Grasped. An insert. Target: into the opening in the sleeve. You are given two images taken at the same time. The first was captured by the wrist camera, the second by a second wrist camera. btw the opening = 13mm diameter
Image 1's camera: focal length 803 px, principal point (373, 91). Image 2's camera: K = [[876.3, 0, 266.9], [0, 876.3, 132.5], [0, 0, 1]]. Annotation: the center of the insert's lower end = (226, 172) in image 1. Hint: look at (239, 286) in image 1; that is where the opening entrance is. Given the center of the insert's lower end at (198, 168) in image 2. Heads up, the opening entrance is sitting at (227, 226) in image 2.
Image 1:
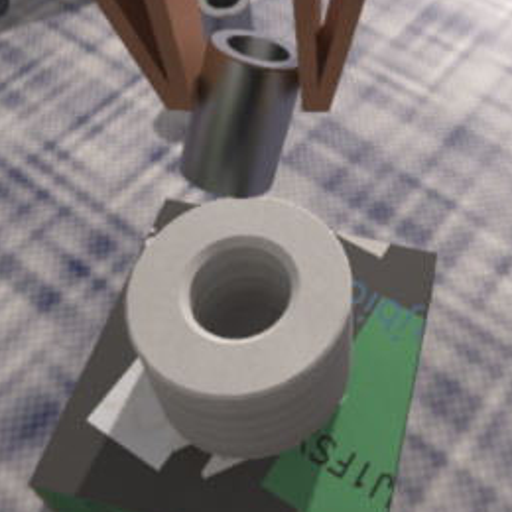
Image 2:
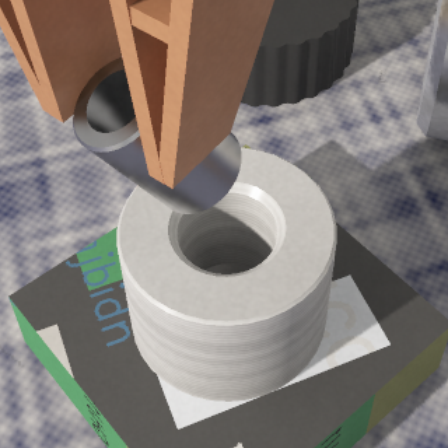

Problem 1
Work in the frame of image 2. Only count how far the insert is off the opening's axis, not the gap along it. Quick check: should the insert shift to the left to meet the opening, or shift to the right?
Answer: It should shift to the right.
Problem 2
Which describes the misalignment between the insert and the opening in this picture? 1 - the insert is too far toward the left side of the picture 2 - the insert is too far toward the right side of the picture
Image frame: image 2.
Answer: 1
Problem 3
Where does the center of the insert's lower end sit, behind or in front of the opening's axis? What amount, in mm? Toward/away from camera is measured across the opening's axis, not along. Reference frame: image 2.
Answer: in front, 4 mm
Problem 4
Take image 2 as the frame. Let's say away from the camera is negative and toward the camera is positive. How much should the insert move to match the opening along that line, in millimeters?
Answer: -4 mm
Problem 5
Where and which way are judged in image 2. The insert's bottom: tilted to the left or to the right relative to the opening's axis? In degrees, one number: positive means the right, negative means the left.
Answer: +29
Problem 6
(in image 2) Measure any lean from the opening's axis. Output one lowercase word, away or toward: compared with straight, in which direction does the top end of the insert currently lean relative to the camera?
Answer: toward
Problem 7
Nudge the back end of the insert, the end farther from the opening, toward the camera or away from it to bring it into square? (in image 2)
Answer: Away from it
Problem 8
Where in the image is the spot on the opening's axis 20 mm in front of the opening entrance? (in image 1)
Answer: (219, 193)
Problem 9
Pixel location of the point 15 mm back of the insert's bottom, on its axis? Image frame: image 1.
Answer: (257, 53)
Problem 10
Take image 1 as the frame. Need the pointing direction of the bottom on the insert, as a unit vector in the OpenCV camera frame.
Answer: [-0.29, 0.89, 0.34]
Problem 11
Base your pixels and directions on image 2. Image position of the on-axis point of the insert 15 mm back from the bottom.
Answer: (119, 103)
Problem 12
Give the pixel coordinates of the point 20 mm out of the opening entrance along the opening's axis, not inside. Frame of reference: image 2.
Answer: (224, 119)
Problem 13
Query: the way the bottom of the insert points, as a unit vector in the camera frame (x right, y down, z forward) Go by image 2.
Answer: [0.45, 0.45, 0.77]
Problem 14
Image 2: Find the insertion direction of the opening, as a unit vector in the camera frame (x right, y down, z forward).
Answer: [-0.02, 0.68, 0.74]
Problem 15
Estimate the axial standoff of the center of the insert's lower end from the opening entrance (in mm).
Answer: 17 mm
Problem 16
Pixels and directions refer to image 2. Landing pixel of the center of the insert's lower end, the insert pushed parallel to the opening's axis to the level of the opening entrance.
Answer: (203, 255)
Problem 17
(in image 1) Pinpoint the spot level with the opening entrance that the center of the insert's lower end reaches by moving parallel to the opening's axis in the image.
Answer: (241, 250)
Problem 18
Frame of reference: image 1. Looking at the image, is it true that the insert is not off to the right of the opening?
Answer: No
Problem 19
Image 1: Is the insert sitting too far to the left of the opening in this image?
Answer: No
